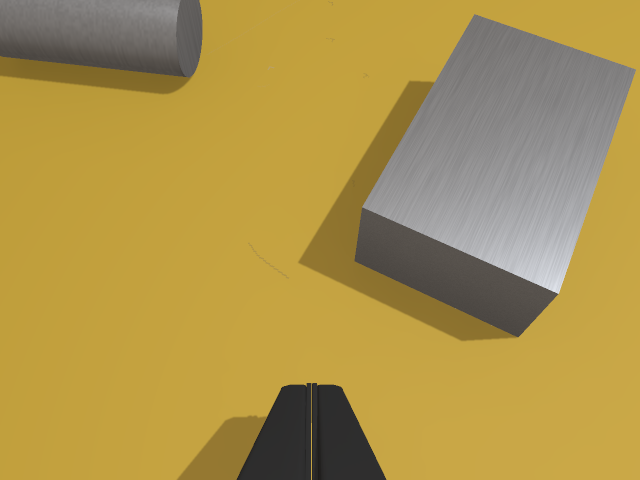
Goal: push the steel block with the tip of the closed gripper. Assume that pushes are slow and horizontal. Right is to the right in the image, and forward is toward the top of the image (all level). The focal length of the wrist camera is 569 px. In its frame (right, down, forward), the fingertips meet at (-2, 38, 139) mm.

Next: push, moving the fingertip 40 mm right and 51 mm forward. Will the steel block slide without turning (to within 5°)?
Yes.

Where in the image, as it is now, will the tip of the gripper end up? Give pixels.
(451, 218)
